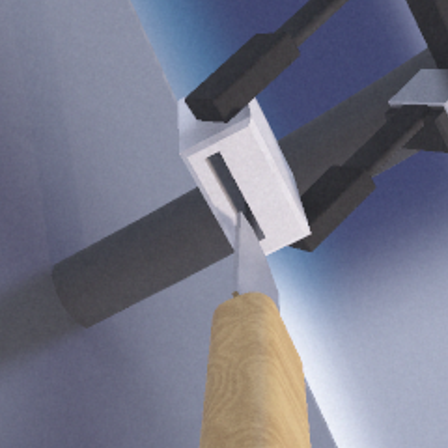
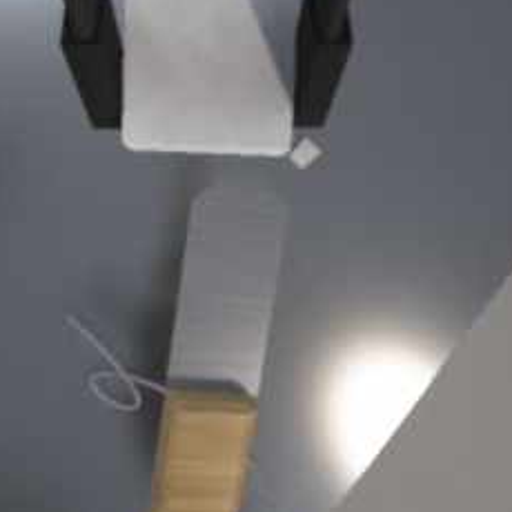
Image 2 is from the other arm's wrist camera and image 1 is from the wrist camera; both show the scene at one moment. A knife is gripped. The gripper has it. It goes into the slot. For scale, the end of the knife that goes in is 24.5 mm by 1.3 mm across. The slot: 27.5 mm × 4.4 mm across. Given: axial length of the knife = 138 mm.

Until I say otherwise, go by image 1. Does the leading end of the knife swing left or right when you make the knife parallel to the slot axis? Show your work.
Leading end at x=258, y=243
50 mm back along its center line: x=258, y=324
If it were straight, that would be at x=275, y=339
The difference has a component of 14.8 px left
At about 4.55 px/mm, that's 14.8 / 4.55 = 3.3 mm
Its tail end leans asin(3.3 / 50) = 4° that way, so its leading end points right
Final answer: left
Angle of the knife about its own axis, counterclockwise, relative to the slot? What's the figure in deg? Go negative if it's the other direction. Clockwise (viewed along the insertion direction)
-3
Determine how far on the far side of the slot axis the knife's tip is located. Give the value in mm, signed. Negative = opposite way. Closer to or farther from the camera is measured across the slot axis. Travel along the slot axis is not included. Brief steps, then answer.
Image 1: leading end at x=258, y=243, slot at x=236, y=199
Image 2: leading end at x=246, y=174, slot at x=199, y=150
Let g be the gap along the axis, d the offset away from image 1's camera, and s the offset to the right in image 1
s ≈ 3.9 mm
In image 1 it looks 12.2 mm out along the axis: 0.38 g + 0.92 d - 0.02 s = 12.2
In image 2 it looks 5.2 mm out along the axis: 1.0 g - 0.01 d + 0.03 s = 5.2
Solving: g = 5.2 mm, d = 11.2 mm
Final answer: 11.2
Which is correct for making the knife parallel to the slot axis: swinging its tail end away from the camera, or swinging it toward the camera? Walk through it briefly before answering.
If it were straight, the knife would be seen about 25° from end-on
It's seen about 21° from end-on
Its tail end leans 25 - 21 = 4° toward the camera, so its leading end points away from the camera
Final answer: away
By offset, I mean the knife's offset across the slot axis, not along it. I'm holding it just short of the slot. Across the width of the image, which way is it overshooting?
To the right.
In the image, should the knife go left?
Yes
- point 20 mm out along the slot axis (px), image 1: x=240, y=230
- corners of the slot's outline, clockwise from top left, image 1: x=204, y=158, x=219, y=150, x=266, y=237, x=251, y=244
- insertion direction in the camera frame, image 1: [-0.08, -0.55, 0.83]
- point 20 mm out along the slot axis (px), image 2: x=196, y=231
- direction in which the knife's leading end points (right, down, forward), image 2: [0.15, -0.98, -0.15]
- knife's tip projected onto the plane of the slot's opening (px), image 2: x=247, y=152
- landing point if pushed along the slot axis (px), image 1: x=256, y=234
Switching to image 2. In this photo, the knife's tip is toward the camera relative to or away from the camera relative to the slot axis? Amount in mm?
away, 1.1 mm
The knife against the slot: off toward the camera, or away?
away
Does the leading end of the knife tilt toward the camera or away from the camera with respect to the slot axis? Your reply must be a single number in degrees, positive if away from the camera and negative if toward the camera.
-1
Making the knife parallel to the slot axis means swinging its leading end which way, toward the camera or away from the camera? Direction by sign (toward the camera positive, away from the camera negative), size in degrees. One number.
-1
